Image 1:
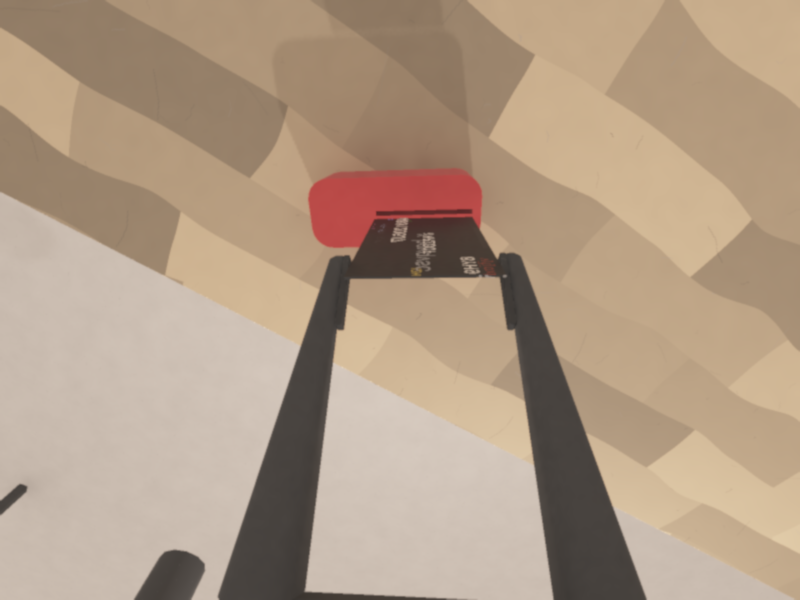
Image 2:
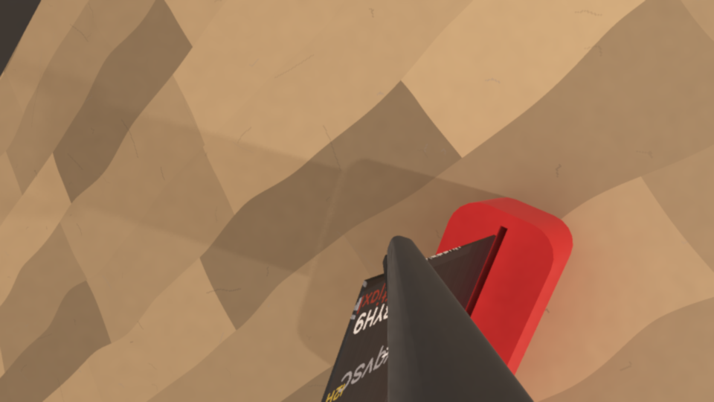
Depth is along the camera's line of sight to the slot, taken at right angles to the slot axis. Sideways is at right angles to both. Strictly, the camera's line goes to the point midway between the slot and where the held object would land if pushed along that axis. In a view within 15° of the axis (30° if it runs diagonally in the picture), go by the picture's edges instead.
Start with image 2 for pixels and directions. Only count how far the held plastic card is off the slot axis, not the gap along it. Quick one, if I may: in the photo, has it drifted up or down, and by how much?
Down, 1.0 mm
